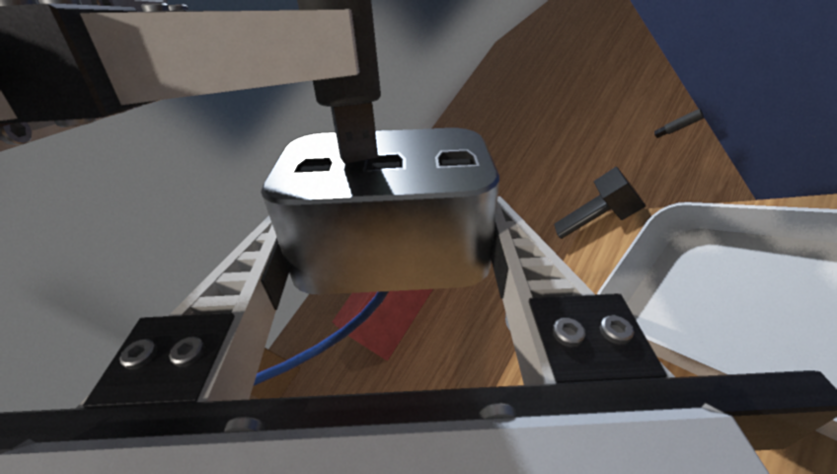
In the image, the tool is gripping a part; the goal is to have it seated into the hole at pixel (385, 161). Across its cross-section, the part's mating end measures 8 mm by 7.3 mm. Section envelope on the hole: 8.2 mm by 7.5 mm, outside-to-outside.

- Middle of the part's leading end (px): (357, 156)
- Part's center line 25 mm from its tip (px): (339, 29)
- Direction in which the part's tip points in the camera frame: [0.05, 0.86, 0.51]
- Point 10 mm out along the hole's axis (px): (380, 117)
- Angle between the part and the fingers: 90 deg
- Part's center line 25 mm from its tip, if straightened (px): (338, 30)
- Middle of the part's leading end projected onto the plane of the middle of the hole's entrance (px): (358, 161)
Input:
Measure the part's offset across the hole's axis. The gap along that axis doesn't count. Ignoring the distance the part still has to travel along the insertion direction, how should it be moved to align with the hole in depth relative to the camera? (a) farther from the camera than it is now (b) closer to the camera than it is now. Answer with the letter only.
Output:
b
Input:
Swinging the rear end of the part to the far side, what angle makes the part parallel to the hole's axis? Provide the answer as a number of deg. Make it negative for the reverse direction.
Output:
-7
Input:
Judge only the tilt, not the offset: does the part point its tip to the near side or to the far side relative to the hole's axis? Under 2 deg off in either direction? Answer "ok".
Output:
Near side
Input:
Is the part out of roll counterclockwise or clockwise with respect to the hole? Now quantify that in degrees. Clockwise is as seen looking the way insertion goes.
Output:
Counterclockwise, 19 deg
